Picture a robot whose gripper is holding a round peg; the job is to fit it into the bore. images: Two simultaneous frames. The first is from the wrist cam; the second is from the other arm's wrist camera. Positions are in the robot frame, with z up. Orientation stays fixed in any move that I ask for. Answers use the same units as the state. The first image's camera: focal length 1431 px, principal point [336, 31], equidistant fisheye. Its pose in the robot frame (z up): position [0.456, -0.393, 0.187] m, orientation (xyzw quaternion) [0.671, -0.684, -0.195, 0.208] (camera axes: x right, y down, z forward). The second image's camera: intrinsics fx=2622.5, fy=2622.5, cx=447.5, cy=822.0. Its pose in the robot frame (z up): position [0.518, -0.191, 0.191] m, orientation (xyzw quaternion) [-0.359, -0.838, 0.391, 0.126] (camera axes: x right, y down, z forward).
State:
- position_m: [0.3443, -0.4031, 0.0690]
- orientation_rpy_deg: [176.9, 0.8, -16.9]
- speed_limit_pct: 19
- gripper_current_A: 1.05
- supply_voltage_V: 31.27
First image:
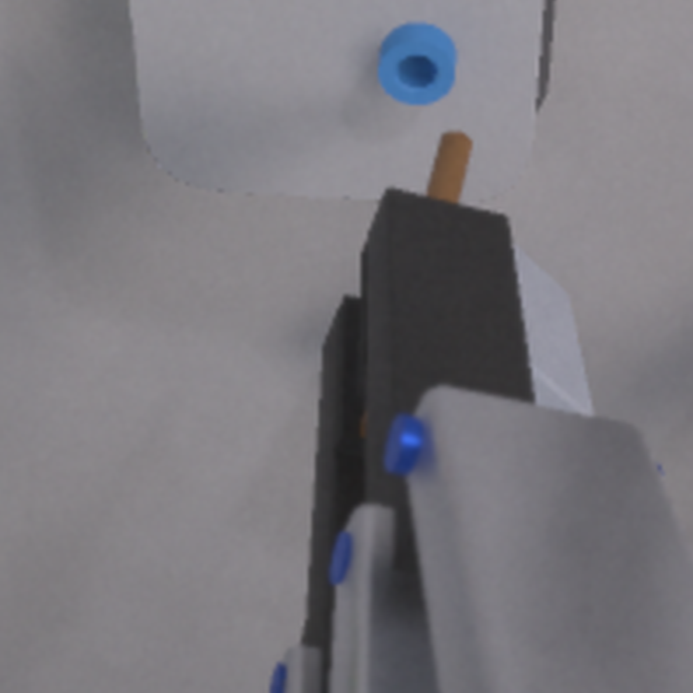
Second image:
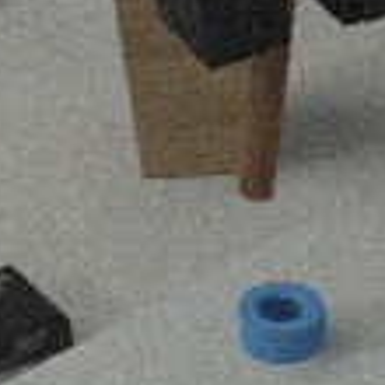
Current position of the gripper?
[0.3443, -0.4031, 0.0690]
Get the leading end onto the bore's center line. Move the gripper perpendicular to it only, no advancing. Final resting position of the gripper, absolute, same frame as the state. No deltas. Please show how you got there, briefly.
Now at [0.3443, -0.4031, 0.0690]
Move by [0.0016, 0.0056, -0.0007]
x: 0.3443 + 0.0016 = 0.3459
y: -0.4031 + 0.0056 = -0.3975
z: 0.0690 - 0.0007 = 0.0683
Final answer: [0.3459, -0.3975, 0.0683]
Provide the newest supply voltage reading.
31.27 V
